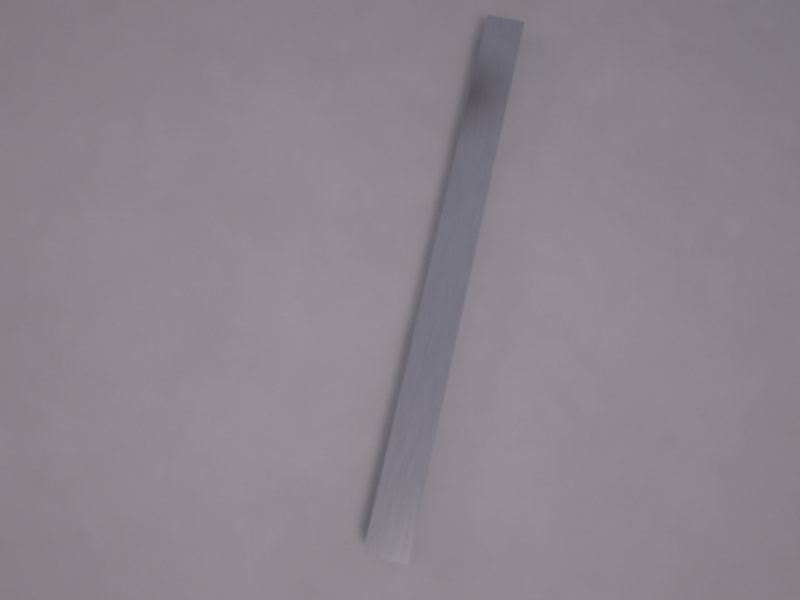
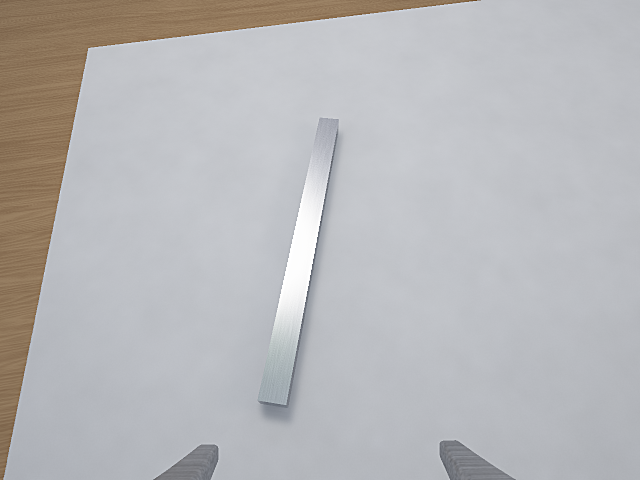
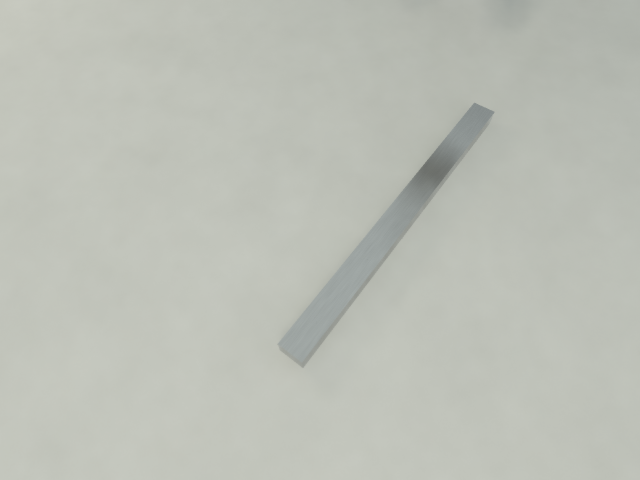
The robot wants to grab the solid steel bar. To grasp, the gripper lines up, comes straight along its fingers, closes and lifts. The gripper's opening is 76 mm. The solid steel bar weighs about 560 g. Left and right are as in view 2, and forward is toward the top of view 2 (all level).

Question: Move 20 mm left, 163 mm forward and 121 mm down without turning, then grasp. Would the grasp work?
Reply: No.

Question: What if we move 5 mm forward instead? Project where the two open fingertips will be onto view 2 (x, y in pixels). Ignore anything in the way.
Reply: [220, 435] and [437, 431]

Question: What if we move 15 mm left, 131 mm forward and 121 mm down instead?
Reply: [258, 268] and [356, 266]

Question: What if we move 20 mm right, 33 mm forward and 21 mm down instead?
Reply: [286, 368] and [463, 365]
